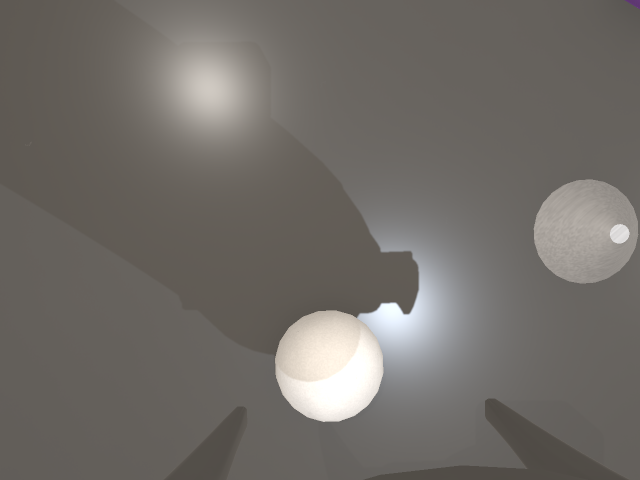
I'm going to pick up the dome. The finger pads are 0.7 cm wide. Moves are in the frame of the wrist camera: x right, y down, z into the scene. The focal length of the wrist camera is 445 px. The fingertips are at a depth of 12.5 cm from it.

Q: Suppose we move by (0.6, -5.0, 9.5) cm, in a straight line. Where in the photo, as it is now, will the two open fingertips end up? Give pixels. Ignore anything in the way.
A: (290, 240) and (425, 235)

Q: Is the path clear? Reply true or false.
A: false

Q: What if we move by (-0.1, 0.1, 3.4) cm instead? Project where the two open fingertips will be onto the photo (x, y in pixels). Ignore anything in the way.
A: (260, 380) and (447, 374)

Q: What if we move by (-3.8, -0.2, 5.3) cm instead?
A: (173, 359) and (340, 353)

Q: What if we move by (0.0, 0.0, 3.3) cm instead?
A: (262, 379) and (450, 373)

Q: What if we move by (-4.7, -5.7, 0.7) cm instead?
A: (92, 215) and (316, 207)

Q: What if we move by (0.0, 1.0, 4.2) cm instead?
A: (265, 398) and (443, 392)

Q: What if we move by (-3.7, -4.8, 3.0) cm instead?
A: (156, 245) and (348, 238)

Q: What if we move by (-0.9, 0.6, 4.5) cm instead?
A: (243, 384) and (418, 378)
